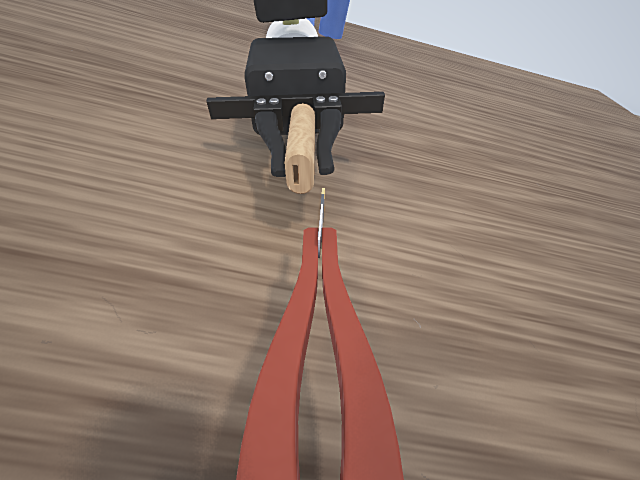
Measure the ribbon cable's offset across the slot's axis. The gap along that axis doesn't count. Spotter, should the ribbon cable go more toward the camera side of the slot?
No
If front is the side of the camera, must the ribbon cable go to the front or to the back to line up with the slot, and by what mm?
To the back, 6.4 mm.
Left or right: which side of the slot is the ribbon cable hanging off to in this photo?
right
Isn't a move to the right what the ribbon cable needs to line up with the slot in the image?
No
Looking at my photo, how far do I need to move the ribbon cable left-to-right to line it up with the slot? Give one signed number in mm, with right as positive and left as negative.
-12.9 mm
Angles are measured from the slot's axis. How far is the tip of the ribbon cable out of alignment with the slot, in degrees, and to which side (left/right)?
4 degrees, right
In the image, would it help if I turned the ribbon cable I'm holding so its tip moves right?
No
